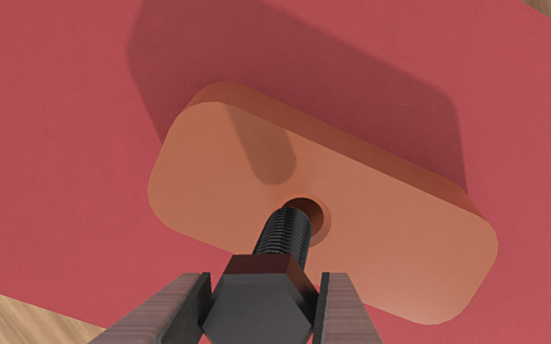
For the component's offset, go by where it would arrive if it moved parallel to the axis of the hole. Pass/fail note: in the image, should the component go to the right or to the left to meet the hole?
To the right

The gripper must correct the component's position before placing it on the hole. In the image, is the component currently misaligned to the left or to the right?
To the left

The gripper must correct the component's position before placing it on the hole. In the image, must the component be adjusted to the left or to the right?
To the right

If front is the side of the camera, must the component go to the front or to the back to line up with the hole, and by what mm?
To the back, 3 mm.

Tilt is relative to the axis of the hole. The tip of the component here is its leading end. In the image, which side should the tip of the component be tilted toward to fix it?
Left

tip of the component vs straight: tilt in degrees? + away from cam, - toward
+3°

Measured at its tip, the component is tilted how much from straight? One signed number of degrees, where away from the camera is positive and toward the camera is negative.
+3°

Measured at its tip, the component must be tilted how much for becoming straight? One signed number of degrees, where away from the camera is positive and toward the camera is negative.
-3°
